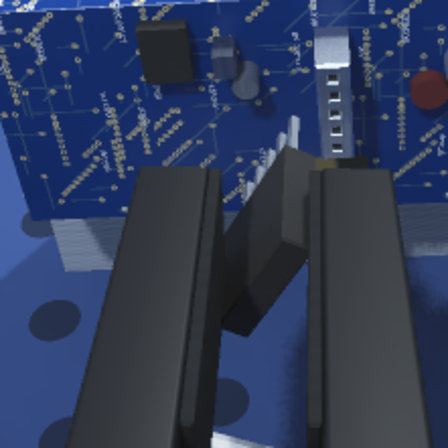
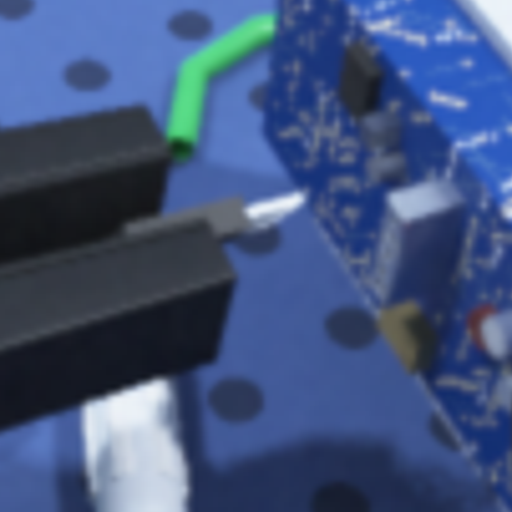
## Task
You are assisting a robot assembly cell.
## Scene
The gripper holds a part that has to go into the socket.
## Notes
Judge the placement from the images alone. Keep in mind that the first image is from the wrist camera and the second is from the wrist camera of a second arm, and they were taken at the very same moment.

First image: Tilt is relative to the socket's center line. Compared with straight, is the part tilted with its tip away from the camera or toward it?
It's tilted with its tip away from the camera.
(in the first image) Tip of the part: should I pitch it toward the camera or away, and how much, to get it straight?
Toward, 2.1°
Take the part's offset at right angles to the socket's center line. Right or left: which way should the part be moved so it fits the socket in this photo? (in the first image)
right
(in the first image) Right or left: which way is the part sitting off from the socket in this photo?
left
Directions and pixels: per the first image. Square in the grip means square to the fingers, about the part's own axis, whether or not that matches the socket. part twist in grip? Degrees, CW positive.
+27.1°
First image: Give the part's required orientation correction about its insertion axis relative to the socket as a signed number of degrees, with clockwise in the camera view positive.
-31.1°
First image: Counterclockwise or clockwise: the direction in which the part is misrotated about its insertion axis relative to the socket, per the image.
clockwise
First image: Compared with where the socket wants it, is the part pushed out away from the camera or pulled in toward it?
Pulled in
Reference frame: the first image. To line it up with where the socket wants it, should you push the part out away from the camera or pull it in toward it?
Push out
